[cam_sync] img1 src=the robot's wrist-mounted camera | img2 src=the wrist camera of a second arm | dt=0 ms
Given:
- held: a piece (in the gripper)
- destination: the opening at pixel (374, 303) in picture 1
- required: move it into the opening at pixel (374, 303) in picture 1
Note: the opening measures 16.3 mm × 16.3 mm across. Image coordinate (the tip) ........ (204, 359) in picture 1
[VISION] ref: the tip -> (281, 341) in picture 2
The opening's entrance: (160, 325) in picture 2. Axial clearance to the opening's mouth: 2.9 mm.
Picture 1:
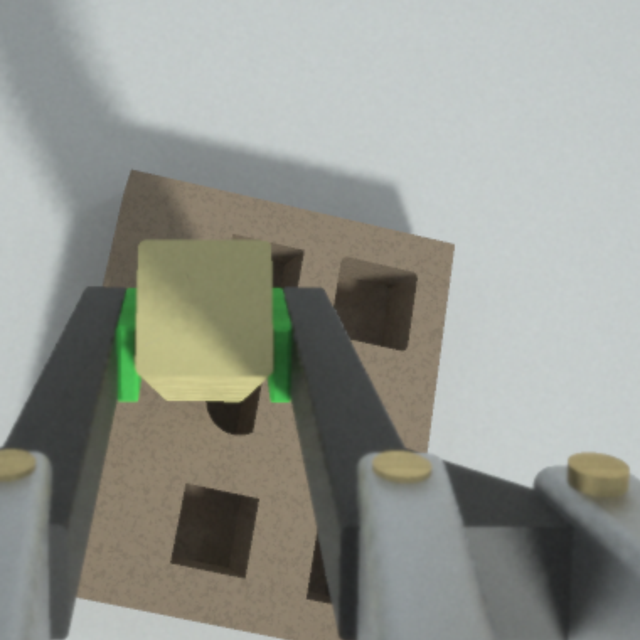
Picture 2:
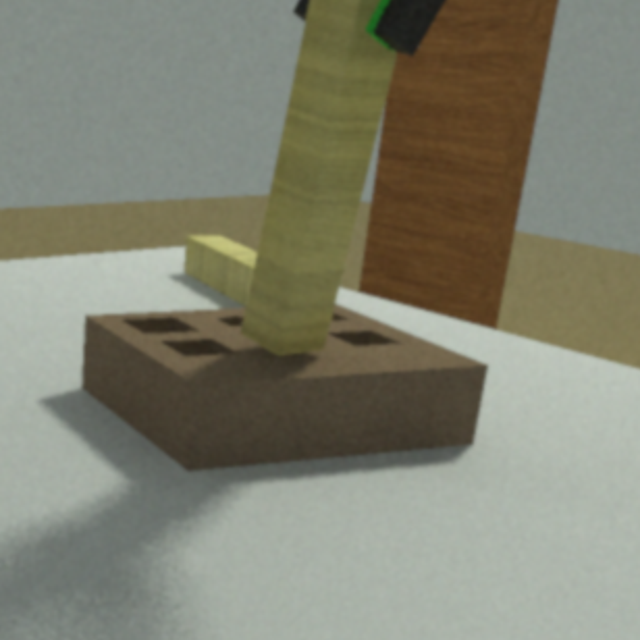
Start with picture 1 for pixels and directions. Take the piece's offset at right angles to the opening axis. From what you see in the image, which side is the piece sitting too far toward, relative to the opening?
The left
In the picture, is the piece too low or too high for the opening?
It's too low in the picture.
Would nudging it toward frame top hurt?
No
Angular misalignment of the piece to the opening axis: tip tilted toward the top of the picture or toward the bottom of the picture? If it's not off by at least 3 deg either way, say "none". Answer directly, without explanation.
none
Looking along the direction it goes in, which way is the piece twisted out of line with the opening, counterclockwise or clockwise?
It's twisted 11° counterclockwise out of line.
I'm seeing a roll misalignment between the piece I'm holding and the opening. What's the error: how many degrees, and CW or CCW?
11° CCW
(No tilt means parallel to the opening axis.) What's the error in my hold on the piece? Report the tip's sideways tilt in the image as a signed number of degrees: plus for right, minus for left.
8°
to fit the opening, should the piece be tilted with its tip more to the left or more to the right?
left
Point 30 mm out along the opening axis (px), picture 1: (422, 283)
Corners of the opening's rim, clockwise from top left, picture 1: (341, 255), (418, 273), (407, 352), (328, 334)
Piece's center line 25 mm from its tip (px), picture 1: (204, 350)
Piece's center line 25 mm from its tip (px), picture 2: (304, 243)
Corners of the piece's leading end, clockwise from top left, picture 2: (238, 332), (285, 327), (325, 349), (278, 355)
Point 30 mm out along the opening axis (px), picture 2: (168, 211)
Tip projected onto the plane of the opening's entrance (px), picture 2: (280, 352)
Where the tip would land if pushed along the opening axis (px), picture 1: (202, 361)
